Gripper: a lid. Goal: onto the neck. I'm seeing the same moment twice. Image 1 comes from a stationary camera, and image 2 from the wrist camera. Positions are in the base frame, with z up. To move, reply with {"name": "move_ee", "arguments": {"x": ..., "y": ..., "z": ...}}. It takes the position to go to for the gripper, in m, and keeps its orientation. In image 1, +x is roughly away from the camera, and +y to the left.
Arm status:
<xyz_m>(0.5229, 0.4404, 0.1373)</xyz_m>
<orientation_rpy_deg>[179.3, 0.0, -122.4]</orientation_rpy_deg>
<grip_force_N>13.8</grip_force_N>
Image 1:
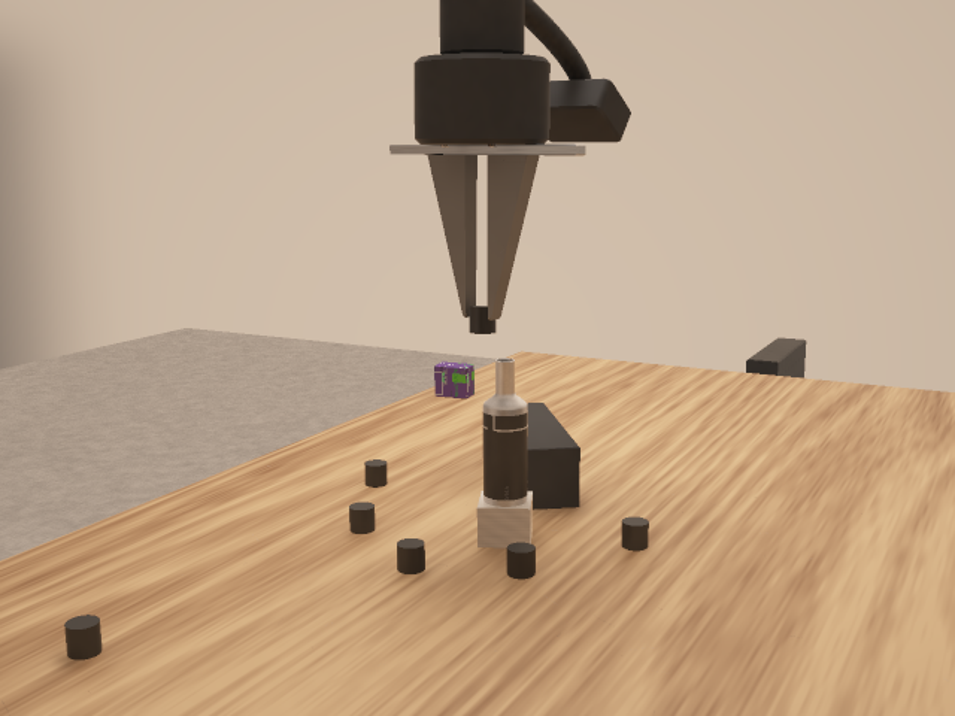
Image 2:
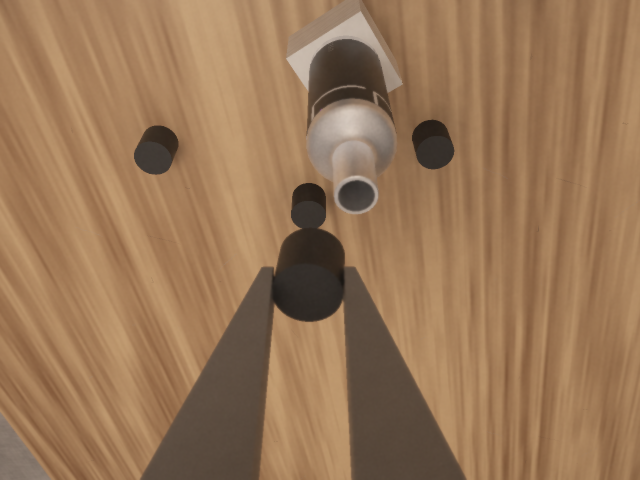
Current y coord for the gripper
0.4404 m
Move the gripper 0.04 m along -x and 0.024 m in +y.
{"name": "move_ee", "arguments": {"x": 0.4829, "y": 0.4644, "z": 0.1373}}
